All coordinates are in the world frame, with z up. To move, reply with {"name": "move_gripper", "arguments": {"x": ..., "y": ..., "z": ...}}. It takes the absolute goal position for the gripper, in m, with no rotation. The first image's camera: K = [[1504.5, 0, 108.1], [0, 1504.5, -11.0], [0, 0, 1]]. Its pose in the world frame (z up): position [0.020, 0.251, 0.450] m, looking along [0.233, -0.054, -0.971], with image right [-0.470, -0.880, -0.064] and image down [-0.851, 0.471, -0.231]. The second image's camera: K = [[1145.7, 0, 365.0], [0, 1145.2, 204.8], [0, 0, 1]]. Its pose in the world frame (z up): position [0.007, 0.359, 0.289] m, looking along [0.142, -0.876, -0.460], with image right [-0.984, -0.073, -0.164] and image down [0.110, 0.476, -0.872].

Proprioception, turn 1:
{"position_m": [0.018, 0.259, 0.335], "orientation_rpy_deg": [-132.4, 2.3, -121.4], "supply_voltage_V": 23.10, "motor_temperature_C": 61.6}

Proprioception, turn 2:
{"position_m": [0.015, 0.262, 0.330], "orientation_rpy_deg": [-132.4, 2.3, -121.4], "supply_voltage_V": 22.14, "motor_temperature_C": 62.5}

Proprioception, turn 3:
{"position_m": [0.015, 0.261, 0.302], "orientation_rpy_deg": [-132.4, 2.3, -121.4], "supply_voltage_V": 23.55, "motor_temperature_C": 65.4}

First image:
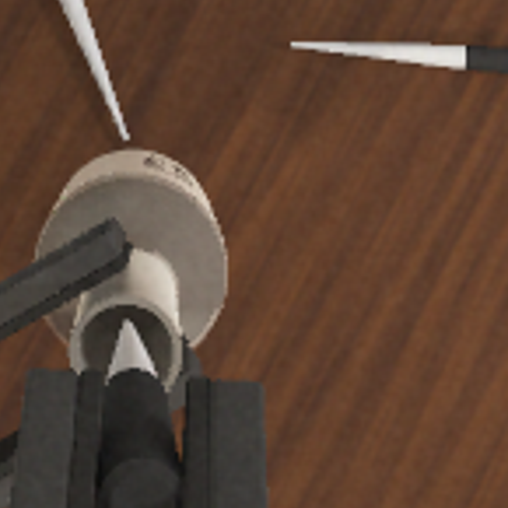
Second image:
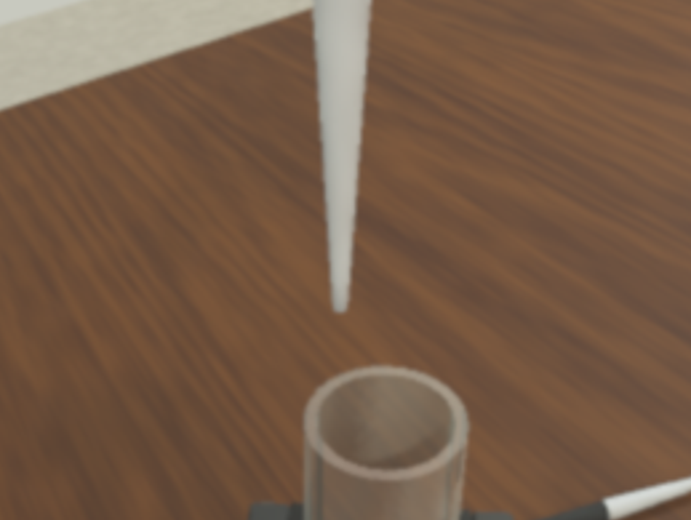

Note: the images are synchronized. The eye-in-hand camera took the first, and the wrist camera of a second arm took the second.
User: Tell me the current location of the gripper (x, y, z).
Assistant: [0.015, 0.261, 0.302]

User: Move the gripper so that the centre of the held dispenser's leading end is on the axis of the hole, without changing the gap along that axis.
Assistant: {"name": "move_gripper", "arguments": {"x": 0.010, "y": 0.264, "z": 0.301}}
